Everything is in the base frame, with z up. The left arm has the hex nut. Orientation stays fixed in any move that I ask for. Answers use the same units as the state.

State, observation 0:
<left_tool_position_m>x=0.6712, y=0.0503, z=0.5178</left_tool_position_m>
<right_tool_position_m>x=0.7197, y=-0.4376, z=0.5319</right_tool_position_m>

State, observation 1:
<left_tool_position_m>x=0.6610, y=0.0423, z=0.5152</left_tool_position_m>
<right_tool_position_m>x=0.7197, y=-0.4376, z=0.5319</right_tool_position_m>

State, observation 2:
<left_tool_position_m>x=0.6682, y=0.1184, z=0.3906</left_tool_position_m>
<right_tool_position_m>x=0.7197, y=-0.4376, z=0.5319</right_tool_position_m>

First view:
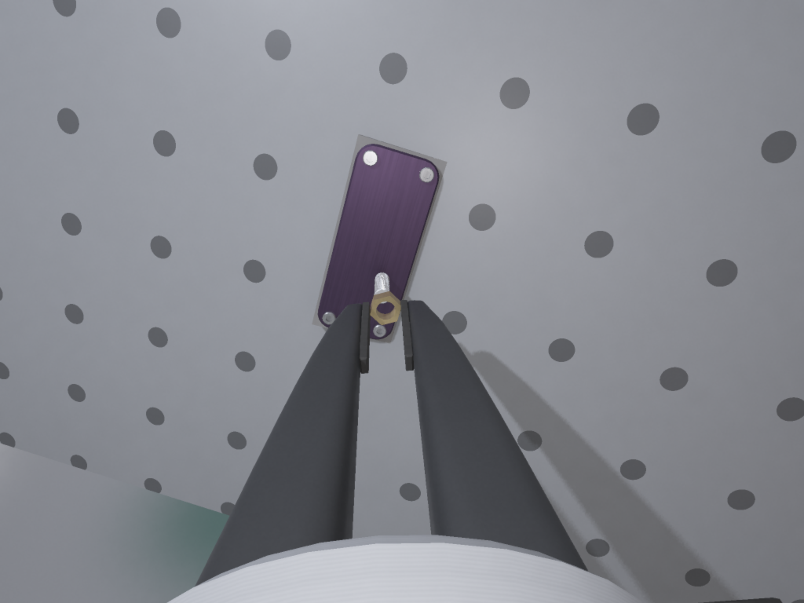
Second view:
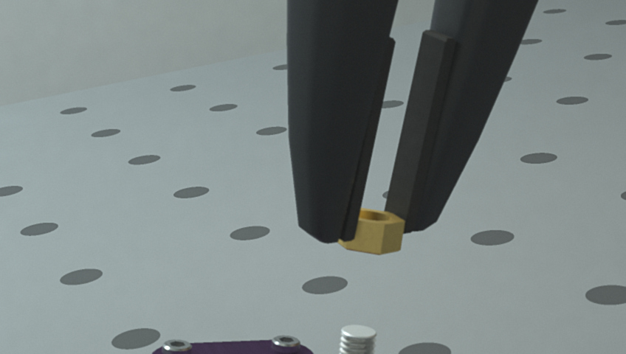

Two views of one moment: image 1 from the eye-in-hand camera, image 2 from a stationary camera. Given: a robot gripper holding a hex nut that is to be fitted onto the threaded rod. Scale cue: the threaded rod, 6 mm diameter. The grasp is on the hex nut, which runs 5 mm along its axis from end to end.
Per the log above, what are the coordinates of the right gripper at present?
x=0.7197, y=-0.4376, z=0.5319
